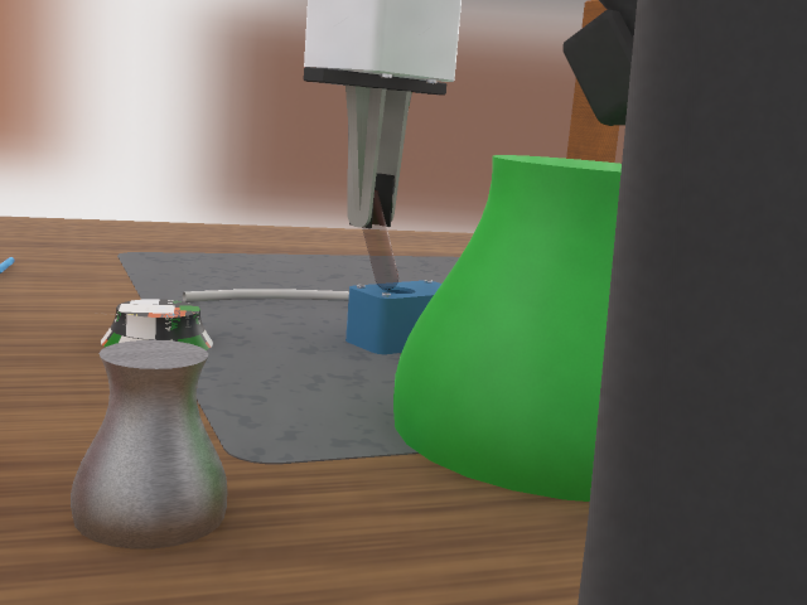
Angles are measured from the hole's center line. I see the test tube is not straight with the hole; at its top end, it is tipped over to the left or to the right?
It is tipped to the left.
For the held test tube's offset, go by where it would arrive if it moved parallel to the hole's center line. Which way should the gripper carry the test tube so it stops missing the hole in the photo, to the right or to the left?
It should carry it to the right.
